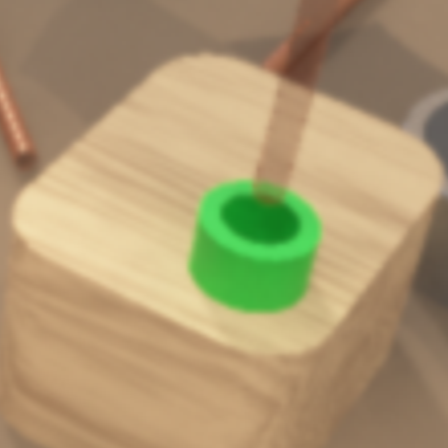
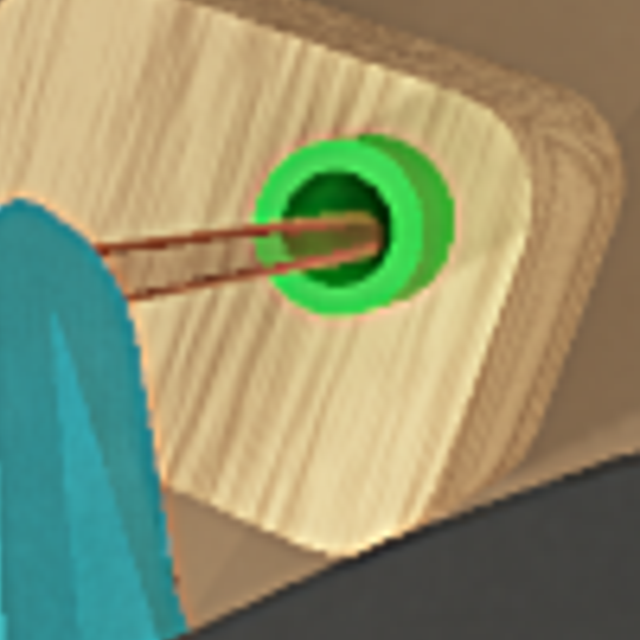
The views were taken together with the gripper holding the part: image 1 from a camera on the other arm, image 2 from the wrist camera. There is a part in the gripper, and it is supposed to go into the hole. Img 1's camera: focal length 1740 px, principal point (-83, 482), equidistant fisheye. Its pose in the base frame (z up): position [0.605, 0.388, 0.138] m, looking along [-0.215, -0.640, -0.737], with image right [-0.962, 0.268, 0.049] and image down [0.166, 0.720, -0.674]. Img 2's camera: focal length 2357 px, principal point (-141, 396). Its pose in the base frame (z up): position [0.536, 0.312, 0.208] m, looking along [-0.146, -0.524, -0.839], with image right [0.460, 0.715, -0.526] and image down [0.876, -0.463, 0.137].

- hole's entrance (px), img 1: (260, 218)
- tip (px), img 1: (268, 191)
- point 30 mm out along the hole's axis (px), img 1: (304, 20)
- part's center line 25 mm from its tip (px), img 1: (312, 27)
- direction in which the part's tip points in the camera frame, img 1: [-0.07, 0.63, 0.78]
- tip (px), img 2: (357, 235)
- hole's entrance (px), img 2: (336, 228)
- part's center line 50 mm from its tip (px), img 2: (140, 270)
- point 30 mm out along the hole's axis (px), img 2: (202, 257)
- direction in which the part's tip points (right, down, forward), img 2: [0.48, -0.11, 0.87]
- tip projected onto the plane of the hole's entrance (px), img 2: (389, 228)
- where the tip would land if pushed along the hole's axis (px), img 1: (257, 242)

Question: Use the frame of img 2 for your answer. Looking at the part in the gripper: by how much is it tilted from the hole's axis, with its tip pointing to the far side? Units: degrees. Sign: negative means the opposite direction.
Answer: 3

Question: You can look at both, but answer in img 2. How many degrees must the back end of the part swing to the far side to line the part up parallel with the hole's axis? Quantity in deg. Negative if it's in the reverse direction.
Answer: 3

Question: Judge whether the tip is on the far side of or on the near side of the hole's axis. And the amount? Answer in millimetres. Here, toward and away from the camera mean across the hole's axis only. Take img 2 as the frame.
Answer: near side, 5 mm

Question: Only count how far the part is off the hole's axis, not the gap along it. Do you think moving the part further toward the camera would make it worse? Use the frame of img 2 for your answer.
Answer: Yes
